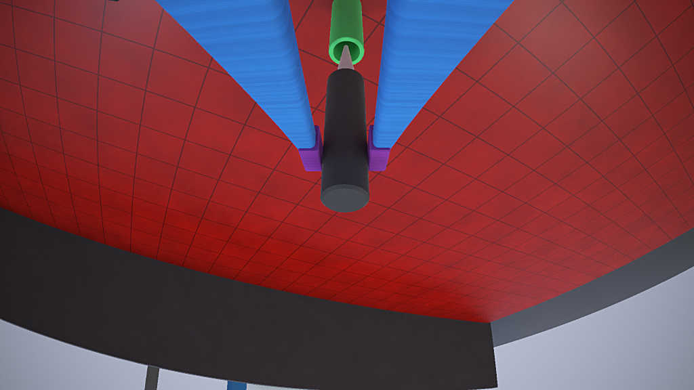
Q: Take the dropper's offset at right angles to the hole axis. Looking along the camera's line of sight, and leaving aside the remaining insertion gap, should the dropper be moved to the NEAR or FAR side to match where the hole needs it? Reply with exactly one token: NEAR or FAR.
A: FAR
